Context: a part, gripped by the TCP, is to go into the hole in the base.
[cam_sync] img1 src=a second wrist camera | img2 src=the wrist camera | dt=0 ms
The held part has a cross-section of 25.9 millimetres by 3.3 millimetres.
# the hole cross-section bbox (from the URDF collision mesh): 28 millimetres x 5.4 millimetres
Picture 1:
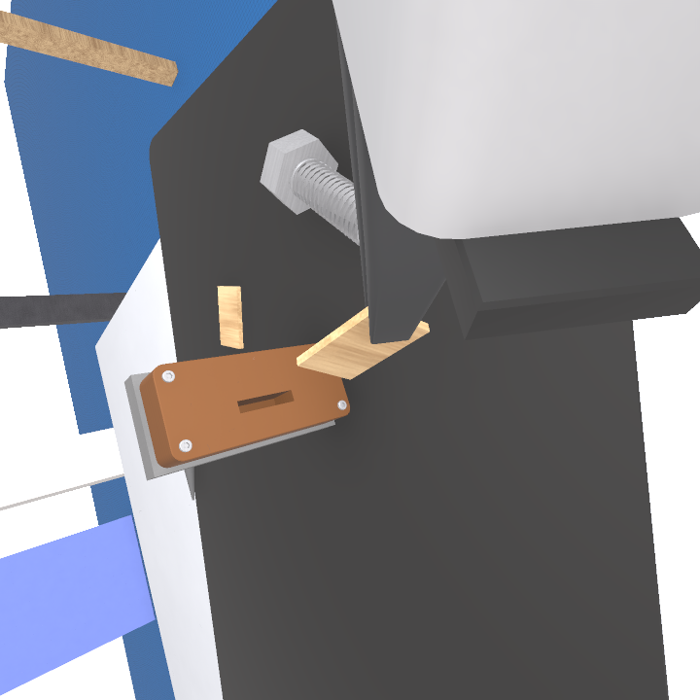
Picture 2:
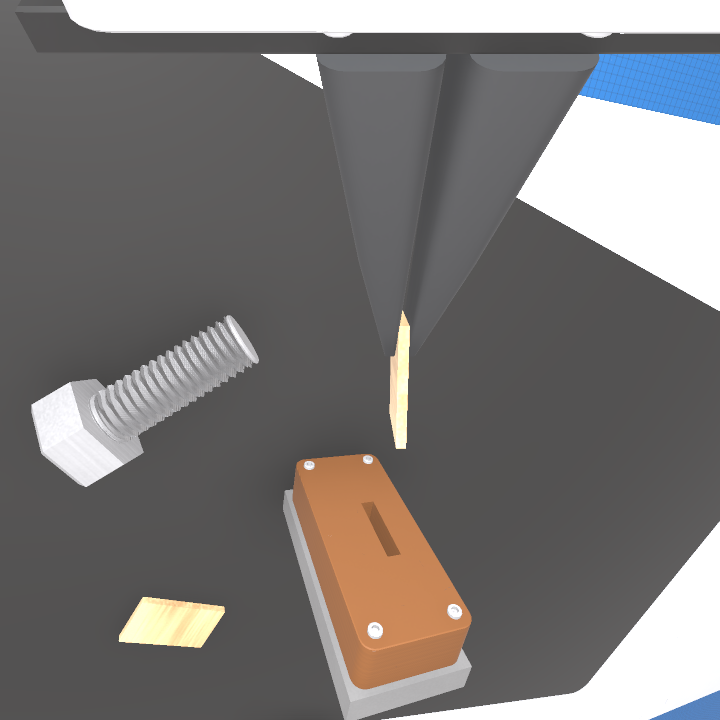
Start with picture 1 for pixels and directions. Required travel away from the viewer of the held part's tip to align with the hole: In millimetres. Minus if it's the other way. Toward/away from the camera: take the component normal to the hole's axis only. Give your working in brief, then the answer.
Picture 1: leading end at (324, 369), hole at (266, 401)
Picture 2: leading end at (397, 430), hole at (379, 527)
Let g be the gap along the axis, d the offset away from picture 1's camera, and s the offset downward in picture 1
s ≈ -0.9 mm
In picture 1 it looks 24.2 mm out along the axis: 0.52 g + 0.85 d = 24.2
In picture 2 it looks 32.6 mm out along the axis: 0.73 g + 0.49 d + 0.47 s = 32.6
Solving: g = 44.3 mm, d = 1.4 mm
=> -1.4

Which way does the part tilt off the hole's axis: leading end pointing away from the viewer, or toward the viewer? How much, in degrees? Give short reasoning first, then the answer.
If it were straight, the part would be seen about 39° from end-on
It's seen about 49° from end-on
Its back end leans 49 - 39 = 10° away from the viewer, so its leading end points toward the viewer
=> toward, 10 deg

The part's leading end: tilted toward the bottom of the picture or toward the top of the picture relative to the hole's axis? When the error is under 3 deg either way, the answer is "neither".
down

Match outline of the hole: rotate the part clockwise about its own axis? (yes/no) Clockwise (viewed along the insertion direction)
no
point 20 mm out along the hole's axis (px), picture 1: (290, 389)
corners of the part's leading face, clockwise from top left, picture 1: (296, 358), (349, 372), (350, 380), (297, 366)
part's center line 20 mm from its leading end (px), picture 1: (360, 345)
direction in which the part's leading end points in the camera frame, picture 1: [-0.66, 0.44, 0.61]
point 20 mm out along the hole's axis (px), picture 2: (389, 486)
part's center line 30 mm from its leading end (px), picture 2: (399, 348)
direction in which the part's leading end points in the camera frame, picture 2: [0.00, 0.94, 0.34]
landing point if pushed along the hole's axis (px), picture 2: (376, 525)
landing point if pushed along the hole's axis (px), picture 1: (268, 398)
